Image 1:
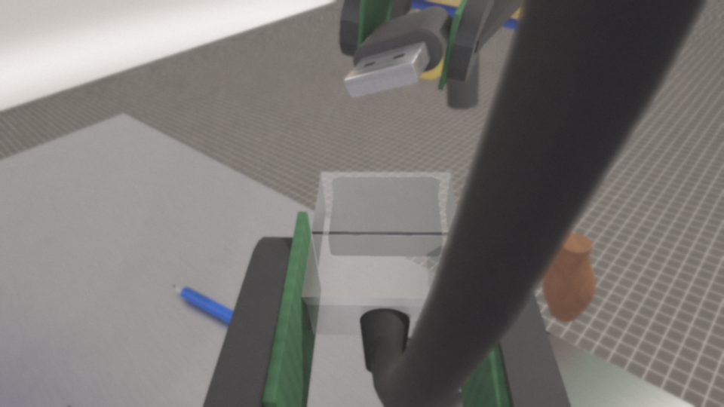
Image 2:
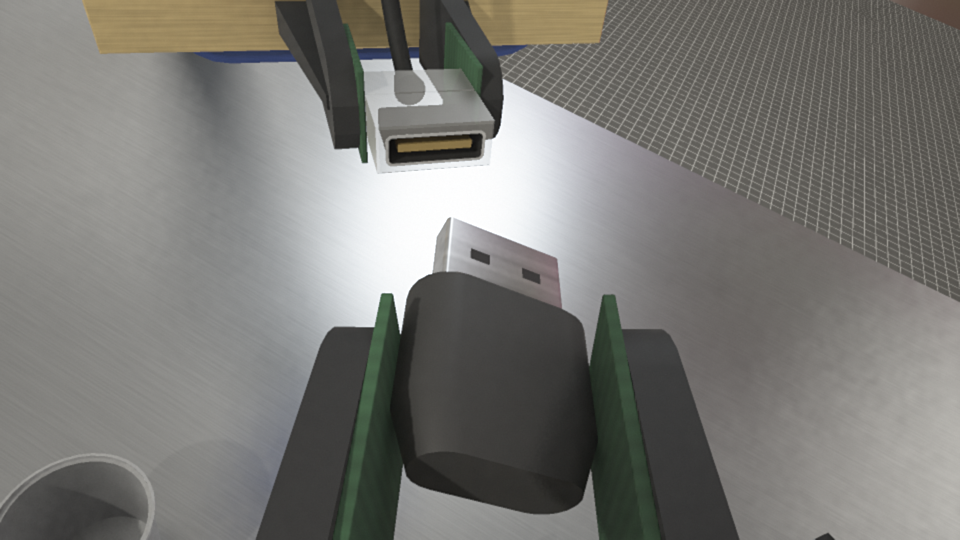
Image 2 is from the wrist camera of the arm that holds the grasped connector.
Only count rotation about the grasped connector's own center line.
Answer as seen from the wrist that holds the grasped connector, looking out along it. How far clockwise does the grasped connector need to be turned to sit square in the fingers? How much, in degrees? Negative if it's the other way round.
-28

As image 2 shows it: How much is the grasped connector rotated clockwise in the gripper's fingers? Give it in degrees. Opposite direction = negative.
28
